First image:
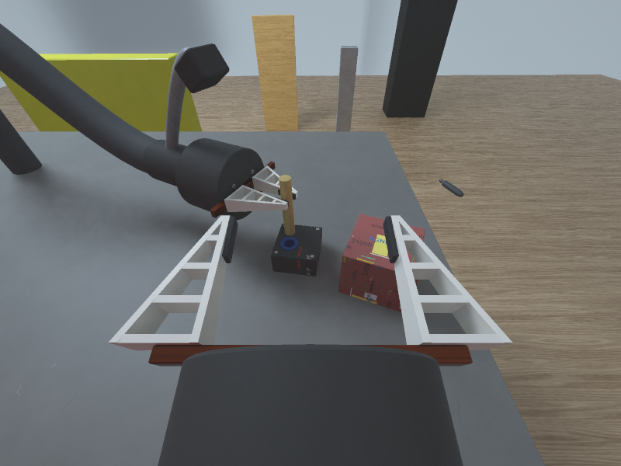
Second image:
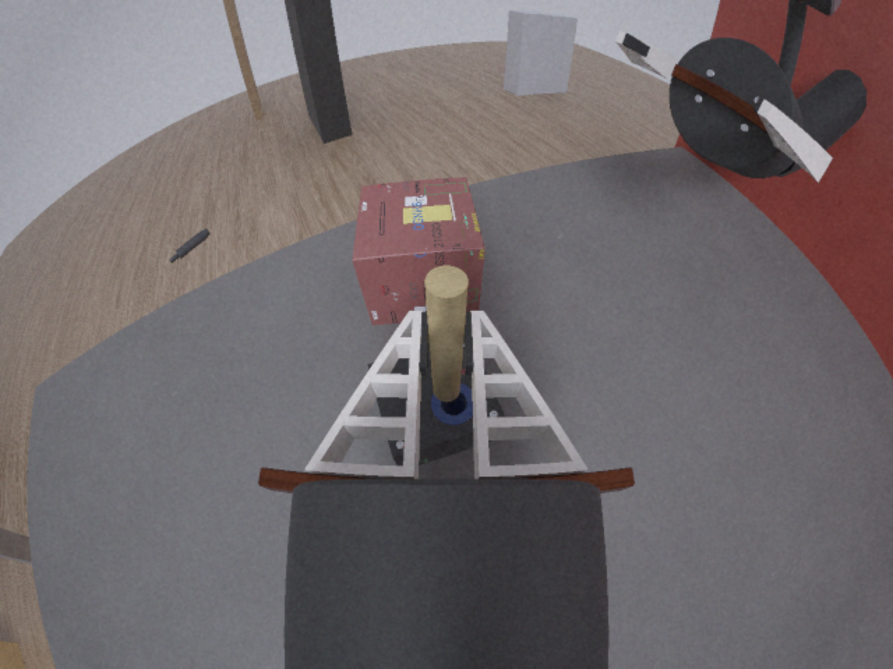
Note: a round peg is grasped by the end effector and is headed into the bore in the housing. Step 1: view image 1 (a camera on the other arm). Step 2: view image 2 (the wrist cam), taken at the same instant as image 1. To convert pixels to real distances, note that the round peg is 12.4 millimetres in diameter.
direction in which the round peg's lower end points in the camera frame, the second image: [0.00, 0.54, 0.84]
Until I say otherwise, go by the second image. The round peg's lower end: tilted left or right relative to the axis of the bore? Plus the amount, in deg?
left, 1°
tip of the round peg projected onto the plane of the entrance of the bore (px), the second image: (446, 402)
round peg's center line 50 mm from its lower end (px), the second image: (446, 329)
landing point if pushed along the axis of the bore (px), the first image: (290, 241)
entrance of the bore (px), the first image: (289, 243)
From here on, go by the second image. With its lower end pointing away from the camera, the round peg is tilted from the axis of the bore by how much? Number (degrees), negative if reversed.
0
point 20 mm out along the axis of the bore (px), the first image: (288, 231)
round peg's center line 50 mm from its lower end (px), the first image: (286, 198)
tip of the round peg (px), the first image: (289, 231)
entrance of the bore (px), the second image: (453, 402)
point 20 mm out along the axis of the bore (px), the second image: (454, 386)
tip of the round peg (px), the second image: (446, 389)
